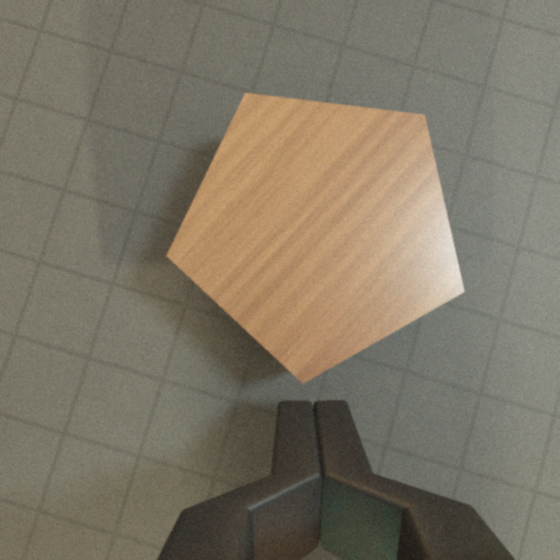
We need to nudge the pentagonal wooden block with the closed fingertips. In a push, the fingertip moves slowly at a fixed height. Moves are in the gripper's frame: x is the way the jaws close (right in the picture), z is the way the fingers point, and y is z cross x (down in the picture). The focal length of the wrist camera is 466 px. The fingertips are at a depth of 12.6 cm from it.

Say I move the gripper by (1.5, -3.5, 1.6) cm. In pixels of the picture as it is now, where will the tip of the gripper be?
(362, 293)

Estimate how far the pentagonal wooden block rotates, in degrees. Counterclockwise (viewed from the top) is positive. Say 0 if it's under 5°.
14

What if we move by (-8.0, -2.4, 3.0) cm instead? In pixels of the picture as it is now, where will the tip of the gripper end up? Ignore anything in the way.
(49, 309)
